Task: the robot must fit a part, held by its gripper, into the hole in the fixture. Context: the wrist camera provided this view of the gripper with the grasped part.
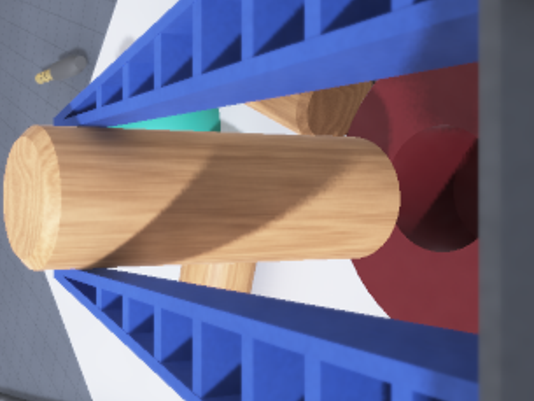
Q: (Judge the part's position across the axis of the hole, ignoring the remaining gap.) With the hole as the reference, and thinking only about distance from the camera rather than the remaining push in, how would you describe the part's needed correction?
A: Closer to the camera
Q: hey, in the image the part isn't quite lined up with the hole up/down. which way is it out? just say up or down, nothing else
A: down
